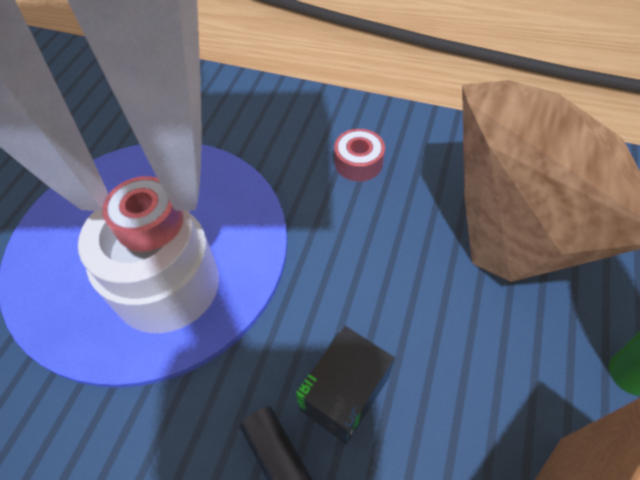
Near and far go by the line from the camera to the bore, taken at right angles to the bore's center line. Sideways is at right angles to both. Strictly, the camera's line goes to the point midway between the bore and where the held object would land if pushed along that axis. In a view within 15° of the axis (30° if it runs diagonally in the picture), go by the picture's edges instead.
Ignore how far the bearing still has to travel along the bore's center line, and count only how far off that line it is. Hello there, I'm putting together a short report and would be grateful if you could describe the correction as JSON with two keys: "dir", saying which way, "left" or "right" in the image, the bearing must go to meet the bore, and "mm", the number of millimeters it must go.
{"dir": "left", "mm": 5}

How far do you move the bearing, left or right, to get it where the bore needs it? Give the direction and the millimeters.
5 mm left
